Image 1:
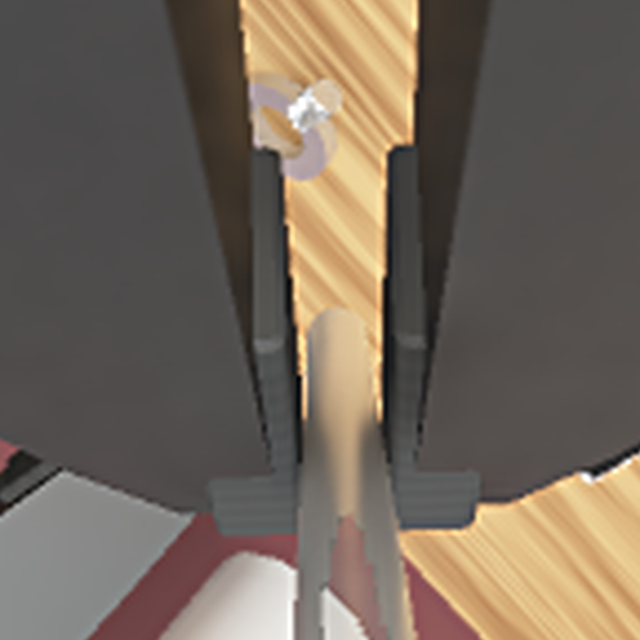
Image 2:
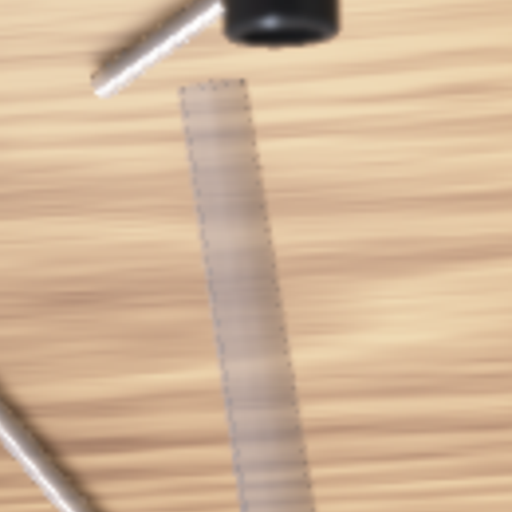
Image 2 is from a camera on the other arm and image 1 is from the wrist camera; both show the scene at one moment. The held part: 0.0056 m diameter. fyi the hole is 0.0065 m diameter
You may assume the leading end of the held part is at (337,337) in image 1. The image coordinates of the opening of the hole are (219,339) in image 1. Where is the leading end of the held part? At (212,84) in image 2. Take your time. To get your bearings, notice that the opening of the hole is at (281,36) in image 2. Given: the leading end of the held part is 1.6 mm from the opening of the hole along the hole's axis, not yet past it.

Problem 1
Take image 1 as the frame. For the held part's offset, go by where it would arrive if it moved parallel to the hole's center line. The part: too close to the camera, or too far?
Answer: Too close
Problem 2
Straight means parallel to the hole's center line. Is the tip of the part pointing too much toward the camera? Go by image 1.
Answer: No
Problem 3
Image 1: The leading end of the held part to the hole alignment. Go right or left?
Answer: Left
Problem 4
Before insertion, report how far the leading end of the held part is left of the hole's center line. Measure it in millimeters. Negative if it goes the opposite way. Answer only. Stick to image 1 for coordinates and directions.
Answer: -11.0
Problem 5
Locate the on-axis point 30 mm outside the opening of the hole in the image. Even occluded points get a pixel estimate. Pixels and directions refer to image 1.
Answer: (200,459)
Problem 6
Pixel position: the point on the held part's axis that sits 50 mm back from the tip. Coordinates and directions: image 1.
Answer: (343,451)
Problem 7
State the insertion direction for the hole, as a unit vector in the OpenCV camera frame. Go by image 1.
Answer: [-0.03, -0.40, 0.91]
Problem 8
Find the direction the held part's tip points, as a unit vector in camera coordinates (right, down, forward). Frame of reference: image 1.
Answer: [-0.03, -0.25, 0.97]
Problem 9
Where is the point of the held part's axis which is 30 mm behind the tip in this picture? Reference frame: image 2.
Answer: (274,484)
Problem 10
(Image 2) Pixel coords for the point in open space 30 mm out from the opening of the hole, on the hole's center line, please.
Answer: (295,472)
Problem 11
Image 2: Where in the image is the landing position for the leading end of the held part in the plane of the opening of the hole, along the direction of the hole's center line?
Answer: (211,64)
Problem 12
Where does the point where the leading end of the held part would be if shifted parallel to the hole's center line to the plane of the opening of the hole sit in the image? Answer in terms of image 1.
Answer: (337,331)
